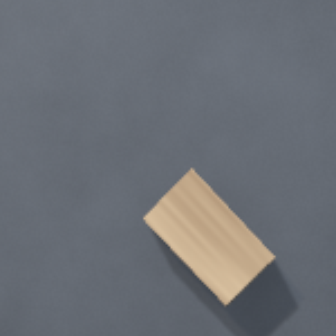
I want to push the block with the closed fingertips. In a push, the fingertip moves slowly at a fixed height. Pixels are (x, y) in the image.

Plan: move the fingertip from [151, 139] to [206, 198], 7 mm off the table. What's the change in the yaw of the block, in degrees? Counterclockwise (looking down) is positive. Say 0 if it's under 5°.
-25
